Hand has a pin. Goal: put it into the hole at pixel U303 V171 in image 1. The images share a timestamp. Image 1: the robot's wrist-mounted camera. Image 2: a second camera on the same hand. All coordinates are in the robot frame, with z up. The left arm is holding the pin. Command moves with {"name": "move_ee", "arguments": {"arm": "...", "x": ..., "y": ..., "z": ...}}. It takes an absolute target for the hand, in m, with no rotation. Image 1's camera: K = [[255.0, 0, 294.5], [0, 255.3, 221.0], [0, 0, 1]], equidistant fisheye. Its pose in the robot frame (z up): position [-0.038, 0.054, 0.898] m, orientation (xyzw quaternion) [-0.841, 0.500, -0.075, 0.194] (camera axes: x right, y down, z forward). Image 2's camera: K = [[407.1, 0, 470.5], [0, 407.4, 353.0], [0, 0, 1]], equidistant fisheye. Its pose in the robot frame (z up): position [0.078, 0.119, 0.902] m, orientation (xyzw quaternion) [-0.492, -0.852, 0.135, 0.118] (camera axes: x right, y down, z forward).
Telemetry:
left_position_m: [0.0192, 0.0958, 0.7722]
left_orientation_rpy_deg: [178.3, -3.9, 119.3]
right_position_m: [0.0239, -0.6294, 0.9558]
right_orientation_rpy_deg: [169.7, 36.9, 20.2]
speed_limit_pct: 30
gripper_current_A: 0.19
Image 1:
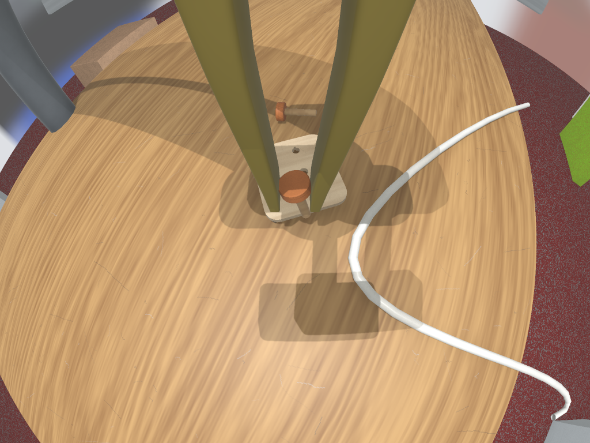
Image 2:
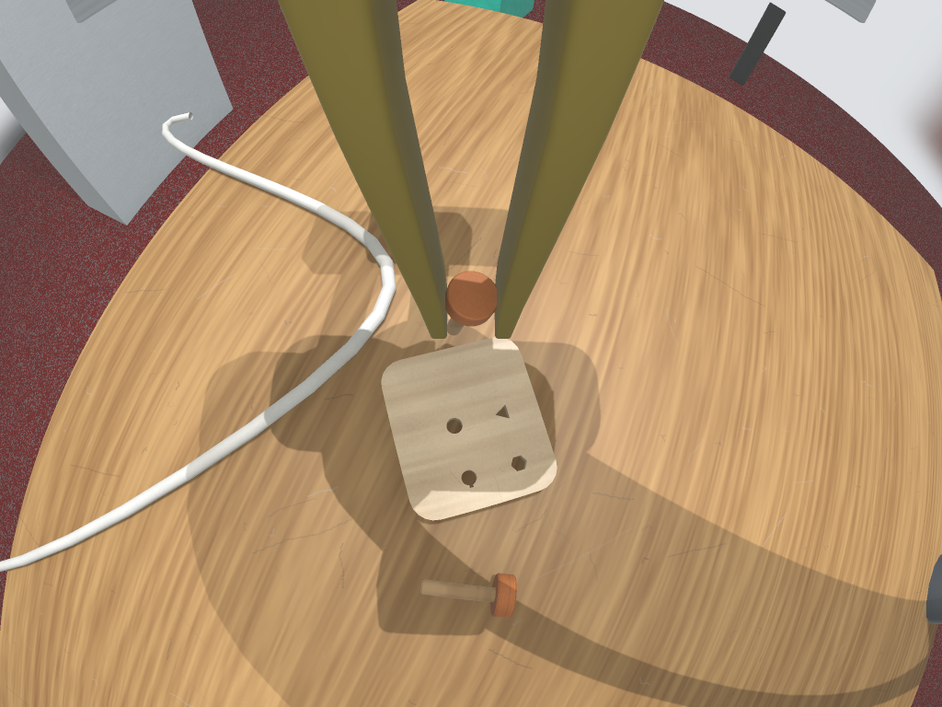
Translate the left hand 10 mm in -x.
{"name": "move_ee", "arguments": {"arm": "left", "x": 0.0092, "y": 0.0958, "z": 0.7722}}
